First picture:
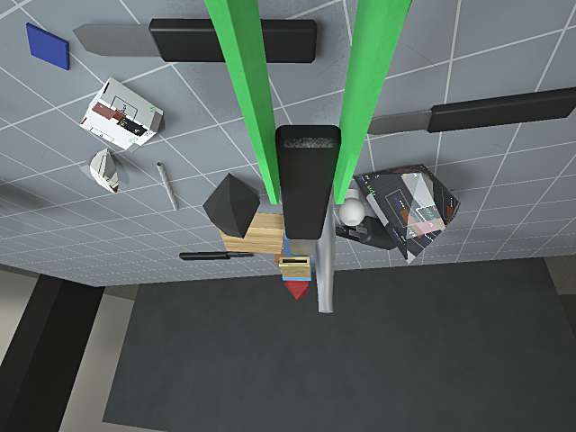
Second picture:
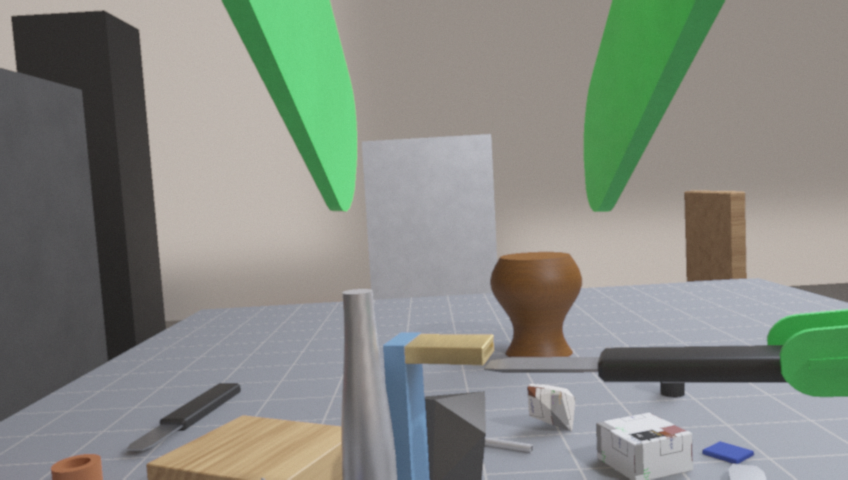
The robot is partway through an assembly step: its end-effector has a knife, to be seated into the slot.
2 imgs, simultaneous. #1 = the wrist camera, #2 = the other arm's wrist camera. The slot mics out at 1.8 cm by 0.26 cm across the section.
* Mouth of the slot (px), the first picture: (294, 261)
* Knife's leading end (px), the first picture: (302, 254)
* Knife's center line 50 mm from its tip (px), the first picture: (303, 229)
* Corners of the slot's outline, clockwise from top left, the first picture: (282, 259), (307, 259), (306, 262), (282, 262)
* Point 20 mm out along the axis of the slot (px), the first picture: (293, 251)
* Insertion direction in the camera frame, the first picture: [0.07, 0.45, 0.89]
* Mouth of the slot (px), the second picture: (488, 349)
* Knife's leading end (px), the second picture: (487, 365)
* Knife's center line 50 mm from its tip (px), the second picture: (617, 364)
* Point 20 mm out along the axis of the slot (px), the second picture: (538, 350)
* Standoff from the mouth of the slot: 0.3 mm
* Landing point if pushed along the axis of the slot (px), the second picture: (486, 365)
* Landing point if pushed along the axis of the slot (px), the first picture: (302, 254)
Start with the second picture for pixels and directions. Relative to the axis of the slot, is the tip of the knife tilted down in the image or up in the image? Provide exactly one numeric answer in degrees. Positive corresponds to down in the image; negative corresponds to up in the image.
2
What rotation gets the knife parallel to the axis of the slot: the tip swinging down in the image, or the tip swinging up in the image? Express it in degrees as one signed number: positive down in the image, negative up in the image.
-2
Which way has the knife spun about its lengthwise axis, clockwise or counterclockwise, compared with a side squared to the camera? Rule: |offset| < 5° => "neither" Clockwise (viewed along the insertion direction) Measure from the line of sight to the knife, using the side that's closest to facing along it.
Counterclockwise
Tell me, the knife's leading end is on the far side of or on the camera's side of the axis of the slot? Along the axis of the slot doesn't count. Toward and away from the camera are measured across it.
Camera's side
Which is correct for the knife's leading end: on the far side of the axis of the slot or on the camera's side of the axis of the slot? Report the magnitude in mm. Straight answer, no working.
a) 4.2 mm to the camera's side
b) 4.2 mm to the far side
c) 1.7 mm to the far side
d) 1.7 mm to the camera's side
a
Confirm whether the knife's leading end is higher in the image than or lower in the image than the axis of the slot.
Lower
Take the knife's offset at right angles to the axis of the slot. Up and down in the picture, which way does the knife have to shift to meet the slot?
Up
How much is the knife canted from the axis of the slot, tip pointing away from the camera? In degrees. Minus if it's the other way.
3
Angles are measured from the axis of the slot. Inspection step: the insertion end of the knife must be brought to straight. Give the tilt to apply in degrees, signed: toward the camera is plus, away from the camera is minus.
3°
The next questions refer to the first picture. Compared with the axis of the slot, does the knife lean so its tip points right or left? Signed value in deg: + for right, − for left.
-2
